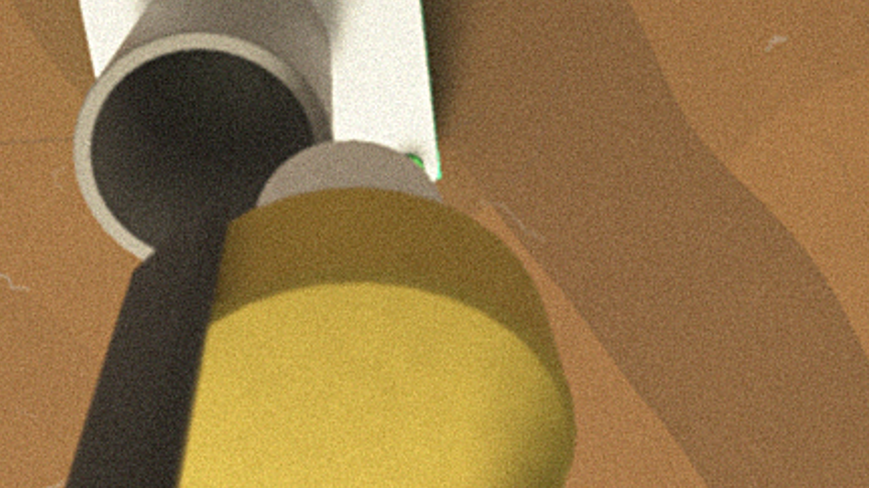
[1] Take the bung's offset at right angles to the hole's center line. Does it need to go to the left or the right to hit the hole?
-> left
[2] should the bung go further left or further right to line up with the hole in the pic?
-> further left
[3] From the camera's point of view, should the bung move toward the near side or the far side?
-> Toward the near side.
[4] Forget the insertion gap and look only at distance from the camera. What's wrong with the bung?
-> Too far from the camera.
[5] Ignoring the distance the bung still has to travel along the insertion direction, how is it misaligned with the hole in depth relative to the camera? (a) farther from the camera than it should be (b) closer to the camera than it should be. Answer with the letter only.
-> a
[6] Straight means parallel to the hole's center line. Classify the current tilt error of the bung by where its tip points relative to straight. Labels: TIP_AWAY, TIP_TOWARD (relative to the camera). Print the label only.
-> TIP_TOWARD
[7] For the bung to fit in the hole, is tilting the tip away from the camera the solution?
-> Yes
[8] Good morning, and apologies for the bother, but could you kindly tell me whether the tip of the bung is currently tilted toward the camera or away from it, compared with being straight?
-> Toward
